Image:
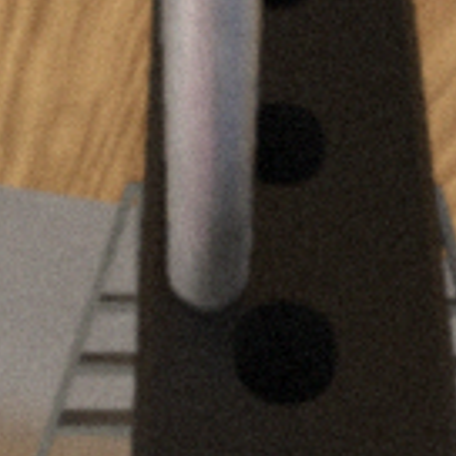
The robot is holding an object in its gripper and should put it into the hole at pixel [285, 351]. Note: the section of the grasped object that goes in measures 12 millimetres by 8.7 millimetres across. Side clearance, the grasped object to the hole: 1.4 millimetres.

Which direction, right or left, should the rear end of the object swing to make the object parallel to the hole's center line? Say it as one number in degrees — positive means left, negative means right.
0
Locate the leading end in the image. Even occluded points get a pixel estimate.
(208, 285)
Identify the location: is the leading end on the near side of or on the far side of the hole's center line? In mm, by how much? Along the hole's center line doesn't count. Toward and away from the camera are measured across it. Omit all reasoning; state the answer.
far side, 8.3 mm
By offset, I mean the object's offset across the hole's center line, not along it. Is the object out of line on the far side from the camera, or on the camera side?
On the far side from the camera, 8.3 mm.
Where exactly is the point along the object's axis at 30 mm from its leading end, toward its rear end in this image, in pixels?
(210, 87)
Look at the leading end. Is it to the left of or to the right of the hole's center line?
left
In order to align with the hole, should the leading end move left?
no
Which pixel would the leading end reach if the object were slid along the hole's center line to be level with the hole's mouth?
(208, 290)
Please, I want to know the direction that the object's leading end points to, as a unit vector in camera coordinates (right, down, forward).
[0.01, 0.53, 0.85]
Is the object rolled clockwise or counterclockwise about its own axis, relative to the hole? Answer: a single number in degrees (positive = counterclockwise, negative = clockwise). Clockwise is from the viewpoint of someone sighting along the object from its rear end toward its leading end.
0
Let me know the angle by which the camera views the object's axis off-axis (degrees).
39°
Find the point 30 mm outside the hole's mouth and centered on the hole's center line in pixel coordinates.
(302, 159)
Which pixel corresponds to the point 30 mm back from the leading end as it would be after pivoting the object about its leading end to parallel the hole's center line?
(210, 87)
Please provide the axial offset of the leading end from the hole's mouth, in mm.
0.8 mm
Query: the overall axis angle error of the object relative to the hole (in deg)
0°
